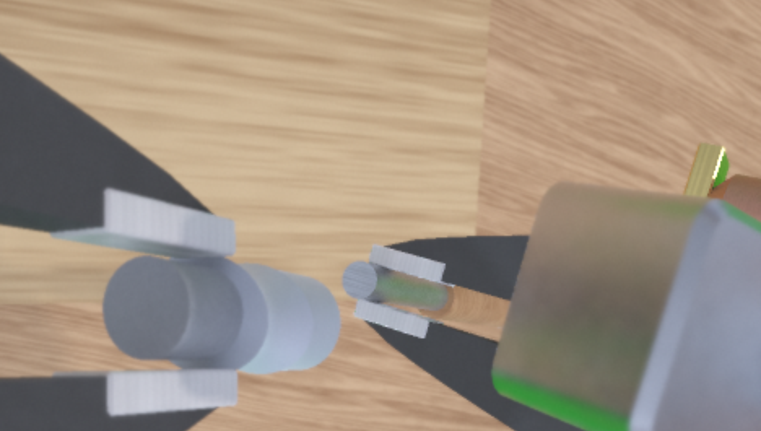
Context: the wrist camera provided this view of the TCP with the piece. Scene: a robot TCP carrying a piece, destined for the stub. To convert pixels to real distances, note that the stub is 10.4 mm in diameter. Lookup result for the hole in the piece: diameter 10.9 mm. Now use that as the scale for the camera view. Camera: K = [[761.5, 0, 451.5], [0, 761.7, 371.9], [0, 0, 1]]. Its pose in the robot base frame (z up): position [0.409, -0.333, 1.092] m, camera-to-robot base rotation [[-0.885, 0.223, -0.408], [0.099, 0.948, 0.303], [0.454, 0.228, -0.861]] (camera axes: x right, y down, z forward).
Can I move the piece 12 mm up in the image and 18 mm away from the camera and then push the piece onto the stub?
Yes. It's already straight, so go ahead.
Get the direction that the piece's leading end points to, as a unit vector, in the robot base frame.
[-0.66, 0.31, -0.69]
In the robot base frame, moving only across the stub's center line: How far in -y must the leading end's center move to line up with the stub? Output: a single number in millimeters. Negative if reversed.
14
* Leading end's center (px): [298, 322]
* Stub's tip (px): [359, 279]
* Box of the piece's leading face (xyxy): [257, 276, 341, 369]
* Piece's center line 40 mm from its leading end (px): [156, 309]
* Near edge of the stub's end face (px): [376, 282]
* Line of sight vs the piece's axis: 29°
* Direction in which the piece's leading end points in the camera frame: [0.30, -0.01, 0.95]
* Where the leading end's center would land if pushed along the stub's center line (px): [415, 331]
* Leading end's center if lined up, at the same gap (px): [223, 250]
